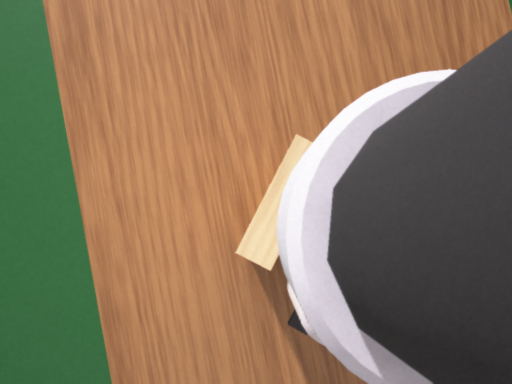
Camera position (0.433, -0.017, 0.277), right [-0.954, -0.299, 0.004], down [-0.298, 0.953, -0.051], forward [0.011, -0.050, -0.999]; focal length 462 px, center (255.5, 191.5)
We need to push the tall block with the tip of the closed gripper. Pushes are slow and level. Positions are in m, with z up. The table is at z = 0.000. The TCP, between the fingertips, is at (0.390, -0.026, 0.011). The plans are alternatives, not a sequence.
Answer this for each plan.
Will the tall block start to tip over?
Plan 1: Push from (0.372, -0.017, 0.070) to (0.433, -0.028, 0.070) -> Yes
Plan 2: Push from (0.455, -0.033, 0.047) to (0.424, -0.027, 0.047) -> Yes
